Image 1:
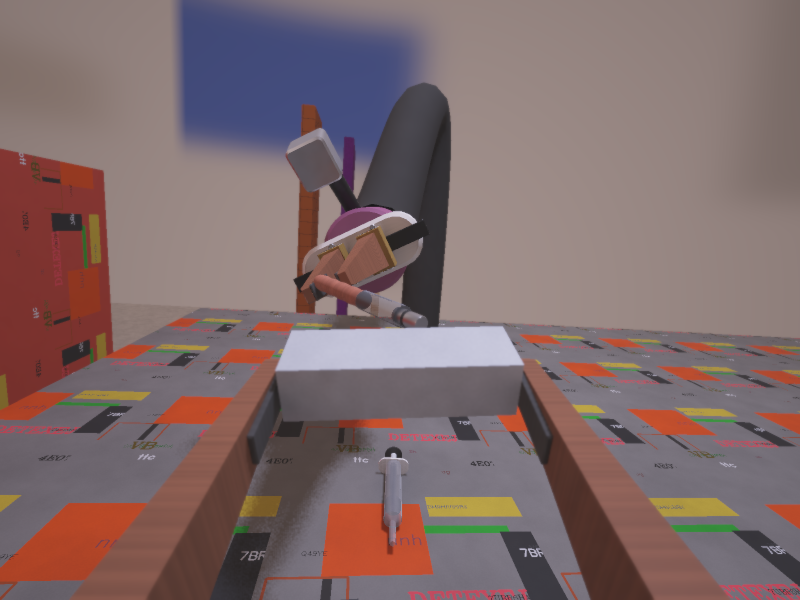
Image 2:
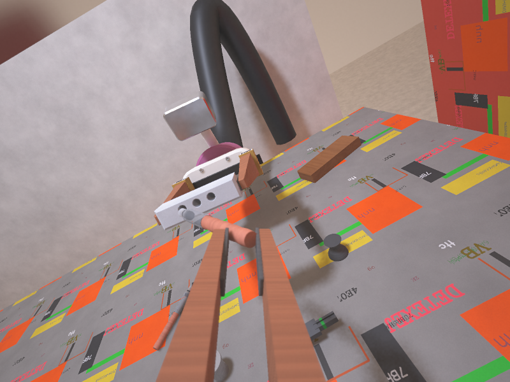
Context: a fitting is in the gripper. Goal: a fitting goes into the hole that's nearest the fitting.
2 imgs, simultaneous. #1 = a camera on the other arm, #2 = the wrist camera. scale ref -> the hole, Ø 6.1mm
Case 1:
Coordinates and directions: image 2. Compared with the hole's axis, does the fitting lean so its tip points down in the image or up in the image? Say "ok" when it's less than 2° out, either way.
down
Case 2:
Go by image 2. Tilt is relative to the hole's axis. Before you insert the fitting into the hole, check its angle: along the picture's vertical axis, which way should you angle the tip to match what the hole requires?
Up
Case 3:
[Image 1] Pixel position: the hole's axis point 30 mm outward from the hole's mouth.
[425, 302]
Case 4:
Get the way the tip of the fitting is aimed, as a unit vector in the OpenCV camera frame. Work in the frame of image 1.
[0.59, 0.22, -0.78]
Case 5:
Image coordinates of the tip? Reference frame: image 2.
[182, 212]
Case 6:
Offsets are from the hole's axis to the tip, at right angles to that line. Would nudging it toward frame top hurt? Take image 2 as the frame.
Yes
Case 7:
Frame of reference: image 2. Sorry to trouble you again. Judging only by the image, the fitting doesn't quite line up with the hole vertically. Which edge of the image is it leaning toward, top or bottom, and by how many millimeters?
Top, 1.4 mm
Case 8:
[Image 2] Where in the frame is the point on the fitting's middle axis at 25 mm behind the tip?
[197, 218]
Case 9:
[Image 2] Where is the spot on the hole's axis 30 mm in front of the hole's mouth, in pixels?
[170, 223]
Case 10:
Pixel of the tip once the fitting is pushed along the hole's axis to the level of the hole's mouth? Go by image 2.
[186, 207]
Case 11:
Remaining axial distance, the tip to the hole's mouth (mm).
12.6 mm
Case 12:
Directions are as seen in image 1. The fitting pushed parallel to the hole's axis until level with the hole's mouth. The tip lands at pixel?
[425, 344]
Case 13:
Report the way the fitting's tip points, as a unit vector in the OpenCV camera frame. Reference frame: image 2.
[-0.60, -0.08, 0.80]
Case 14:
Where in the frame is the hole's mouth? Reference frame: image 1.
[435, 344]
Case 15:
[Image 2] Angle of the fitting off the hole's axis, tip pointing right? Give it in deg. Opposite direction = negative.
-34.2
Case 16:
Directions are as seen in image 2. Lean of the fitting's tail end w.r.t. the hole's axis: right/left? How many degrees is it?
34.2° right
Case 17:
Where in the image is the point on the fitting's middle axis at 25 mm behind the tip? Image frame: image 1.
[380, 307]
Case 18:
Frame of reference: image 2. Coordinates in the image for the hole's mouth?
[182, 209]
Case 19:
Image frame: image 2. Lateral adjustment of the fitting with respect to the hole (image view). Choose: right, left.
Left
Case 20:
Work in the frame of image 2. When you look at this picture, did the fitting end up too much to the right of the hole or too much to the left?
right
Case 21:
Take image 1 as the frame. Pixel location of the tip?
[421, 324]
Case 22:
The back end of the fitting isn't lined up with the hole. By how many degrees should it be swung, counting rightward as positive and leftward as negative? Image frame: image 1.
+34.7°
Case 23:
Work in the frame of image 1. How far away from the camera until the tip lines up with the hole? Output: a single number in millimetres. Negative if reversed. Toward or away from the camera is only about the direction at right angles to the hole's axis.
0.8
